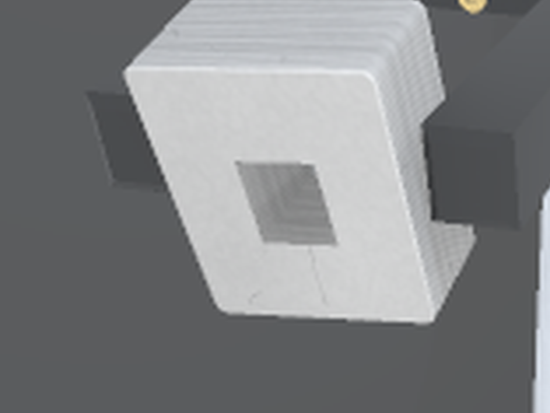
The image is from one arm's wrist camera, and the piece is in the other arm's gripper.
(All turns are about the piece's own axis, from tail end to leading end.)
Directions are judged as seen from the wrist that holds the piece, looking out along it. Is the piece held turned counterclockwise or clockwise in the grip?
clockwise
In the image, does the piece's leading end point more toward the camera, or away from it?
toward
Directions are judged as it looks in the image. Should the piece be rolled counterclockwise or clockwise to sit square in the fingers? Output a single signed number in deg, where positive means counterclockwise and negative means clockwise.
-4
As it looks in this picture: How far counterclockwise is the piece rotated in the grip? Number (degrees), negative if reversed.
4
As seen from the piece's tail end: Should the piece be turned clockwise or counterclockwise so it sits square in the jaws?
counterclockwise
